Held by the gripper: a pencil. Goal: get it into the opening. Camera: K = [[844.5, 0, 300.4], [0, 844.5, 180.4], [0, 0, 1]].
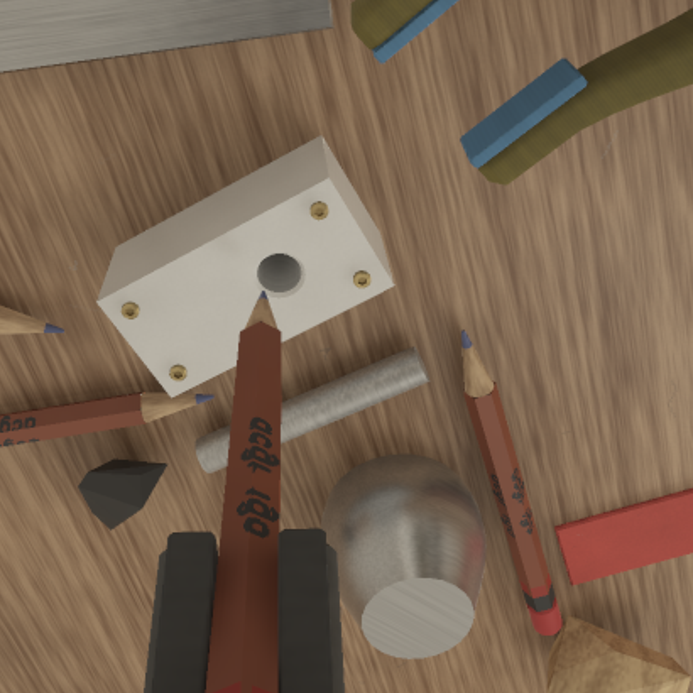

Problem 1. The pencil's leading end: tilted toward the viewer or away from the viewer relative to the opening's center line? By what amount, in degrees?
1.1° away
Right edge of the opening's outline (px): (301, 274)
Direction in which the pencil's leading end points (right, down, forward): [-0.02, -0.38, 0.93]
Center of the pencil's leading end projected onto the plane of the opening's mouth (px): (263, 272)

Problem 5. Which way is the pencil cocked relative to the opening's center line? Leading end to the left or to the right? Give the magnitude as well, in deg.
1.2° right
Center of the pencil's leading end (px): (263, 292)
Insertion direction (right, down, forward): [-0.04, -0.39, 0.92]
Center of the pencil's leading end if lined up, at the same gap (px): (279, 295)
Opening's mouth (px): (279, 275)
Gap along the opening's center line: 9 mm

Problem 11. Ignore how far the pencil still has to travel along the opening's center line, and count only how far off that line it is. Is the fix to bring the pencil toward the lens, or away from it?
Away from the lens, 1 mm.

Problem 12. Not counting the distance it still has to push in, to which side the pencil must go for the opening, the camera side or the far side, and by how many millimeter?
To the far side, 1 mm.
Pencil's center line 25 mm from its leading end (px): (259, 359)
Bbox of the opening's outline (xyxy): [257, 255, 301, 294]
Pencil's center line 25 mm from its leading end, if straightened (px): (262, 361)
